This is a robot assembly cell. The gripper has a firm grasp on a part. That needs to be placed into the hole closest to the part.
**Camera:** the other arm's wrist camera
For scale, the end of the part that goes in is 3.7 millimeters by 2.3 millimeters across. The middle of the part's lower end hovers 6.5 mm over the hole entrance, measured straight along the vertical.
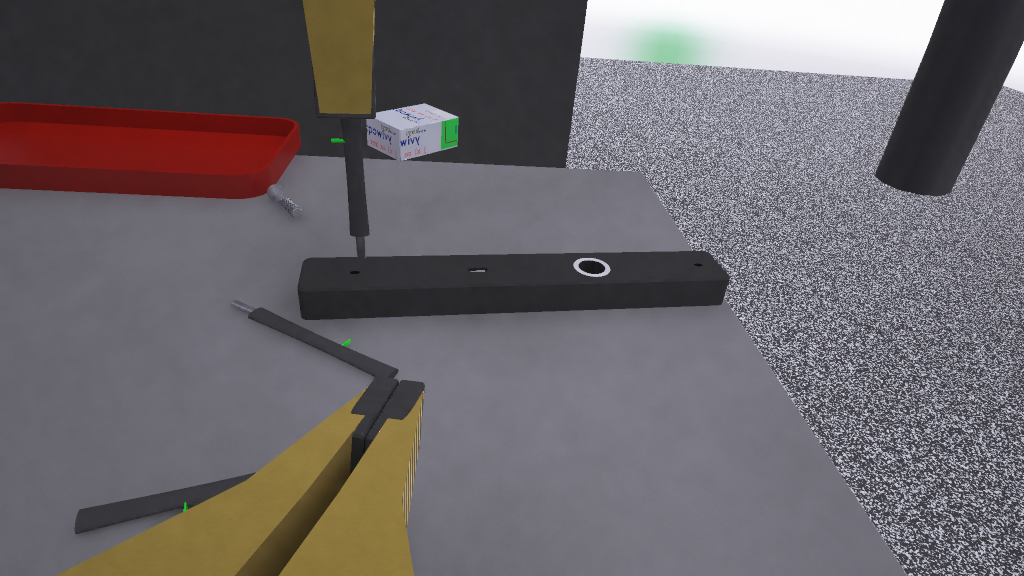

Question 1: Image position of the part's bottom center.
(361, 257)

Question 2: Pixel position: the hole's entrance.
(354, 272)

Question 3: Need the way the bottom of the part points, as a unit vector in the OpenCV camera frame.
[-0.12, 0.70, 0.71]

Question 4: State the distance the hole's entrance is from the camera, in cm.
27.2 cm

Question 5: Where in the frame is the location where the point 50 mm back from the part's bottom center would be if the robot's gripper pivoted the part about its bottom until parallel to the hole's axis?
(354, 145)

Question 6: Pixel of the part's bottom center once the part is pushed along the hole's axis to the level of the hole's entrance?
(362, 270)

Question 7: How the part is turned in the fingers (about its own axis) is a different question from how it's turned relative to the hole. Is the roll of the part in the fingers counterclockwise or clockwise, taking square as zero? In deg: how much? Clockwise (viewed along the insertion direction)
Can't tell exactly from this view: somewhere between 26° clockwise and 27° counterclockwise. I'd look again from closer, or from another side.

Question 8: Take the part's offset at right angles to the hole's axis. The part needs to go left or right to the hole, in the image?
Left

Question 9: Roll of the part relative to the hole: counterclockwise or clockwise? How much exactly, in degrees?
Unclear from this view: probably between 39° clockwise and 14° counterclockwise. I'd look again from closer, or from another side.

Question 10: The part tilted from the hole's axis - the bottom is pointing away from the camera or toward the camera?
away

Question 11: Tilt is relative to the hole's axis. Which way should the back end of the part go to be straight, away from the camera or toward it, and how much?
Away from the camera, 13 degrees.

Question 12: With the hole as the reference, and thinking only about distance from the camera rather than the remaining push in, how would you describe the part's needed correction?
Closer to the camera

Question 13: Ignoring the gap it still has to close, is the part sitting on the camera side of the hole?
No
